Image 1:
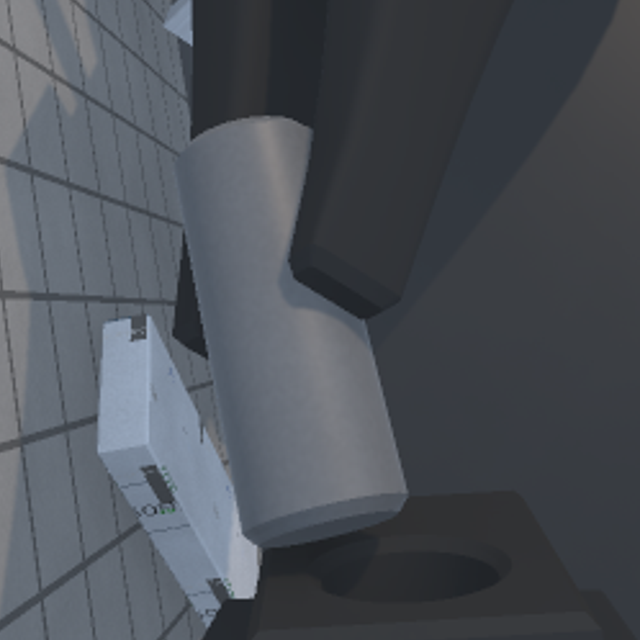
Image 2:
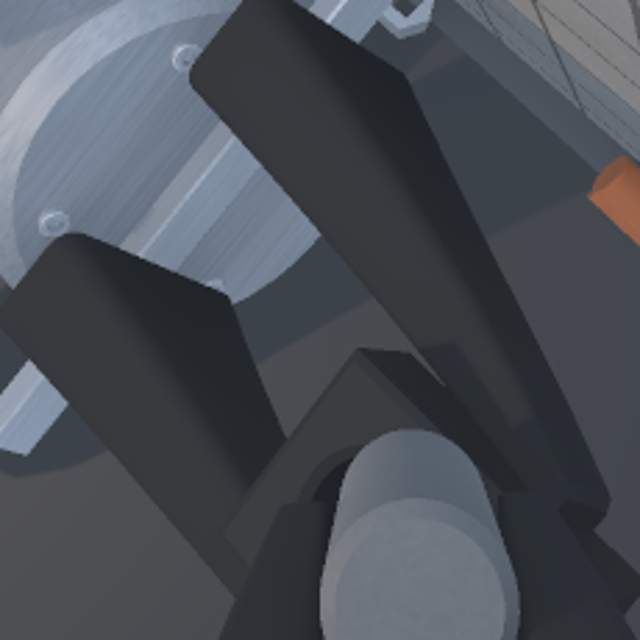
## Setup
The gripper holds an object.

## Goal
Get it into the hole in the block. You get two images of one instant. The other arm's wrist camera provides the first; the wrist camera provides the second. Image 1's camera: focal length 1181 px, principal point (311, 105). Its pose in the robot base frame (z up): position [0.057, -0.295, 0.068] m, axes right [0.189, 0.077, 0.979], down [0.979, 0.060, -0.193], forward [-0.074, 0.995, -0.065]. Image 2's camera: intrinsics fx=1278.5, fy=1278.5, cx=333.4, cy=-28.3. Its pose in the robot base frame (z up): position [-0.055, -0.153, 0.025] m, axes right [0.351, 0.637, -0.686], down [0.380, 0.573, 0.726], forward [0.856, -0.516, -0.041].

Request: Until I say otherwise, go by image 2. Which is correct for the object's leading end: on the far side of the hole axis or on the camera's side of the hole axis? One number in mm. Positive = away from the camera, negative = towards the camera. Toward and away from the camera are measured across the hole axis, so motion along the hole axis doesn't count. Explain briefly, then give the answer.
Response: Image 2: tip at (412, 503), hole at (366, 532)
Image 1: tip at (328, 529), hole at (408, 566)
Let g be the gap along the axis, d the offset away from image 2's camera, and s the offset downward in image 2
s ≈ -1.9 mm
In image 2 it looks -5.4 mm out along the axis: 0.42 g + 0.91 d + 0.01 s = -5.4
In image 1 it looks 3.4 mm out along the axis: 0.95 g - 0.17 d + 0.25 s = 3.4
Solving: g = 2.8 mm, d = -7.2 mm
So: -7.2

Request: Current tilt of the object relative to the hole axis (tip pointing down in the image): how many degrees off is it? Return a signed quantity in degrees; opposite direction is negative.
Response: -11

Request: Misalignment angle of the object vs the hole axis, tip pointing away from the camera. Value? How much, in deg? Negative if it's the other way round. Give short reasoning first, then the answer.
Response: Tip at (412, 503)
30 mm back along its center line: (417, 577)
If it were straight, that would be at (281, 527)
The difference has a component of 113.0 px towards the camera
At about 10.58 px/mm, that's 113.0 / 10.58 = 10.7 mm
Its rear end leans asin(10.7 / 30) = 21° that way, so its tip points away from the camera
So: 21

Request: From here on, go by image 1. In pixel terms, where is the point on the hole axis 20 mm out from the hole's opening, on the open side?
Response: (392, 338)

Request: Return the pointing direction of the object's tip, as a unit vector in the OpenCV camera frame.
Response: [0.22, 0.88, -0.43]

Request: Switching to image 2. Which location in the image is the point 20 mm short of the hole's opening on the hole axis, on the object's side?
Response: (281, 550)

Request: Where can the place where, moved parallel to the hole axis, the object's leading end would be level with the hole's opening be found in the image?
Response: (422, 502)

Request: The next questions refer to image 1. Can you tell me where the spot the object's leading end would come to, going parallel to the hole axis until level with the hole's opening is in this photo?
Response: (330, 560)

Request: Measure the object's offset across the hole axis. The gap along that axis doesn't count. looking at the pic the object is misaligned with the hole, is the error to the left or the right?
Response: to the left

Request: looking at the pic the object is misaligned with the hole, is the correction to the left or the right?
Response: to the right
